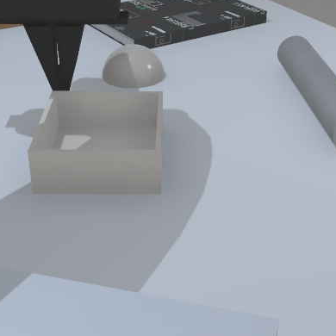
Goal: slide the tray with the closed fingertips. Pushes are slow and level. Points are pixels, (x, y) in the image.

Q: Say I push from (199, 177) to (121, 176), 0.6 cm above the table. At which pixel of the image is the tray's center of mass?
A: (102, 144)

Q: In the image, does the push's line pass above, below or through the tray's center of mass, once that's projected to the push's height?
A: Below it

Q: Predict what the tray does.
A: It slides, and turns clockwise by about 25° (seen from above).
